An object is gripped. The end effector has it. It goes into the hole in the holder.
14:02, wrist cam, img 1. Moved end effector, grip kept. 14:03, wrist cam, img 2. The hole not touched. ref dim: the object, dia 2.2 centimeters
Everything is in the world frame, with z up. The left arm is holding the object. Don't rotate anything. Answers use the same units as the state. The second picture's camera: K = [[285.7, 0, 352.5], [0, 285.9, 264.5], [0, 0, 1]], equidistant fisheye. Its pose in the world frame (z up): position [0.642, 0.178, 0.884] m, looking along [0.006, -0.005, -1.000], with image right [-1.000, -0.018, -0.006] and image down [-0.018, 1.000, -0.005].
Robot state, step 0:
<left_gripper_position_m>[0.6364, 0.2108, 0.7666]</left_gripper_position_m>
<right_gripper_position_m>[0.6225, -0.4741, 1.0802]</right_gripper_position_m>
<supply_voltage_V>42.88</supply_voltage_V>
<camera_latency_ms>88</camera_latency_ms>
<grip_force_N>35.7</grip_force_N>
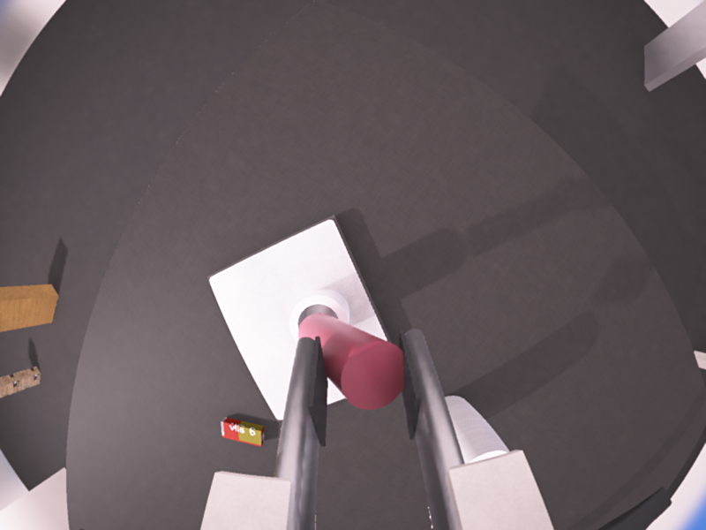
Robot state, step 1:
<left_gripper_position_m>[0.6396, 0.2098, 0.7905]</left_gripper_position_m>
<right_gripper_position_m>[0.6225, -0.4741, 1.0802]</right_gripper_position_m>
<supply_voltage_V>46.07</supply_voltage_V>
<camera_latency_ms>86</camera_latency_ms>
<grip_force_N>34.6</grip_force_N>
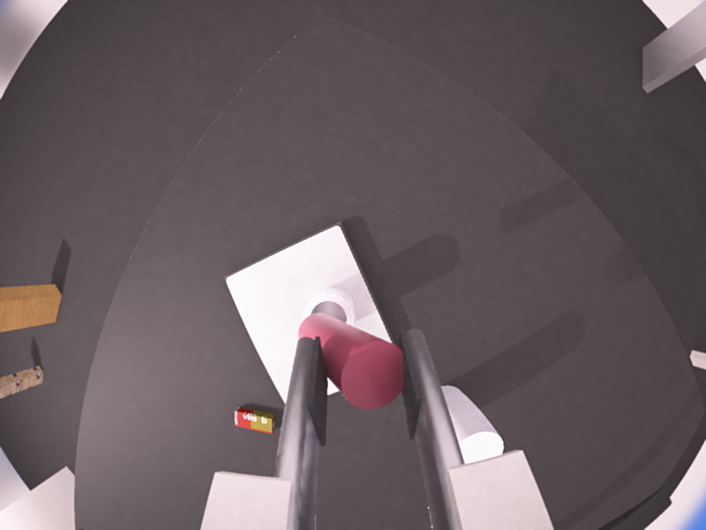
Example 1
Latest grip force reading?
34.6 N
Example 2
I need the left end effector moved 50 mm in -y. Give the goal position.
[0.6396, 0.1598, 0.7905]
